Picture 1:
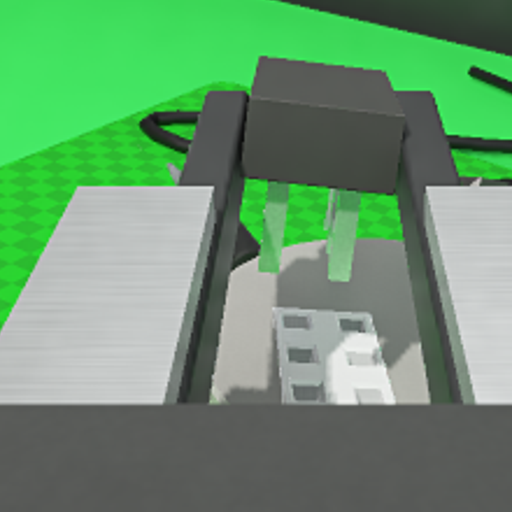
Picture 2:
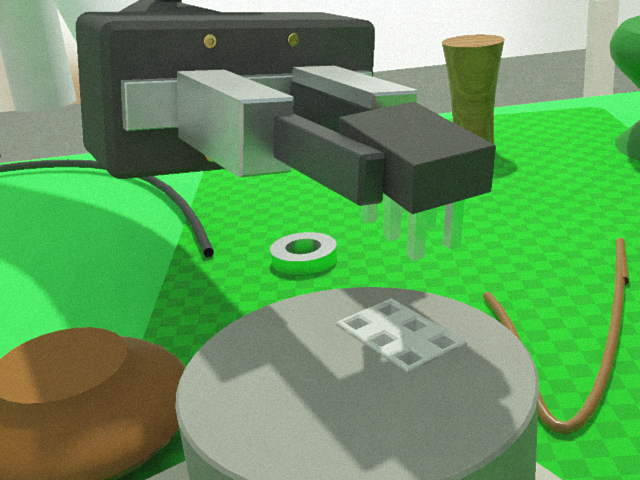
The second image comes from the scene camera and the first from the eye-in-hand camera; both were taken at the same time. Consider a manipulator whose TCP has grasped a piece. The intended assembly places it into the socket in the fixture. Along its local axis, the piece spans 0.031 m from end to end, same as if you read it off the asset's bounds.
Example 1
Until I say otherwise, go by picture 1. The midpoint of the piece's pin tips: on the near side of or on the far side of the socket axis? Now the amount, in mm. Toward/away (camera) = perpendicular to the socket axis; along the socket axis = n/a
Near side, 7.6 mm
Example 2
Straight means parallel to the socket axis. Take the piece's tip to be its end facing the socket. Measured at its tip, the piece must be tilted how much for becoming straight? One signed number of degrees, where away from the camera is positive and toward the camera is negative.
+7°
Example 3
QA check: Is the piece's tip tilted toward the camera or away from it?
The tip is tilted 7° toward the camera.
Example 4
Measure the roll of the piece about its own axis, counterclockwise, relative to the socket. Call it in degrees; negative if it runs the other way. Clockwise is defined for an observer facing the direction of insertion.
-6
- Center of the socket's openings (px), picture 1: (331, 354)
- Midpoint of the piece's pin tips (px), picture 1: (303, 247)
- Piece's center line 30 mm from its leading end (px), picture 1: (324, 87)
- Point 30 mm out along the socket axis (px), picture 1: (354, 218)
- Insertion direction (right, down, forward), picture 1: [-0.14, 0.94, 0.31]
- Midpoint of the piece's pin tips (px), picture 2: (409, 231)
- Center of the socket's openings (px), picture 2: (399, 330)
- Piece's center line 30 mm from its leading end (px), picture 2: (414, 133)
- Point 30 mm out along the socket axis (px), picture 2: (394, 236)
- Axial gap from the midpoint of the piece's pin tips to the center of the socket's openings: 26.2 mm
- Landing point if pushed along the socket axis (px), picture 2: (412, 311)
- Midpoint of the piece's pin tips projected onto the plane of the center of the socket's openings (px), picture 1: (284, 369)
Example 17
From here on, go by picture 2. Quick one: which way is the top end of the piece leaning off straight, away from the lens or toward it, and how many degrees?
Toward the lens, 5°
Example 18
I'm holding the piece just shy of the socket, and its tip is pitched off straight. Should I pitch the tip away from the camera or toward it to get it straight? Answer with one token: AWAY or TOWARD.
TOWARD
